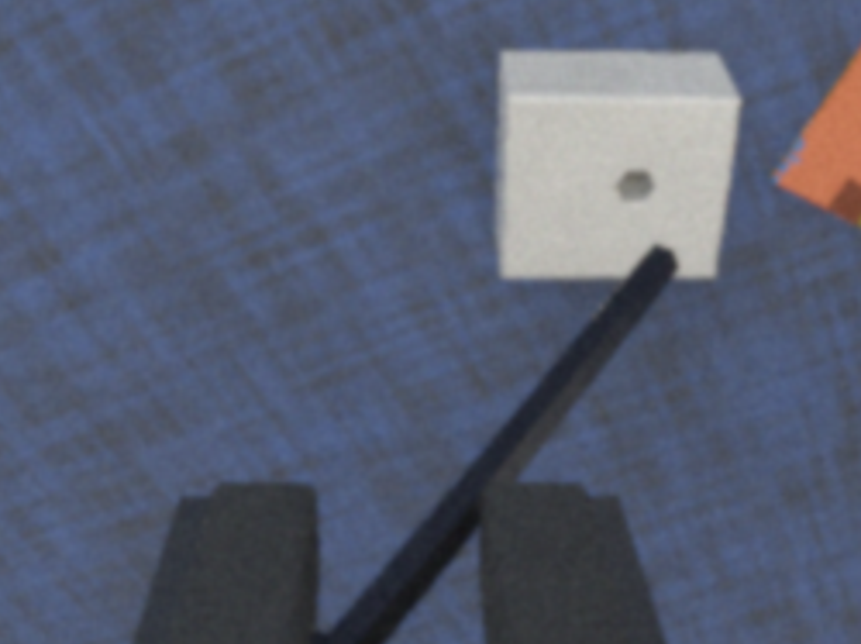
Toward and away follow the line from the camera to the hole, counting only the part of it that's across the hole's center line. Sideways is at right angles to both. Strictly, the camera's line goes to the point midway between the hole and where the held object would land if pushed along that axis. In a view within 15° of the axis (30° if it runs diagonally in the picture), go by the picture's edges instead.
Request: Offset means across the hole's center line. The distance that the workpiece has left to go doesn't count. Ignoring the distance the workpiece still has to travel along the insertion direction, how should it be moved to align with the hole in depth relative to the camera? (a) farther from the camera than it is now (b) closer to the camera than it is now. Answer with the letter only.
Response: a
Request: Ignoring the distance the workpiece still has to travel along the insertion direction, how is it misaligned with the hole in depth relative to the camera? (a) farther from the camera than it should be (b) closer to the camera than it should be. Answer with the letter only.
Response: b
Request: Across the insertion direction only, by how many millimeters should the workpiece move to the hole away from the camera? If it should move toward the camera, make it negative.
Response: +1.8 mm
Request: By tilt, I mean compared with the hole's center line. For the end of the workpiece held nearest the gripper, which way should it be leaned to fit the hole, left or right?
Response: right
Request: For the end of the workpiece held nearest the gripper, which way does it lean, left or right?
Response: left
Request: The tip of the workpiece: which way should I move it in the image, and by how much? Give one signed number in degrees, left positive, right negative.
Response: 31°
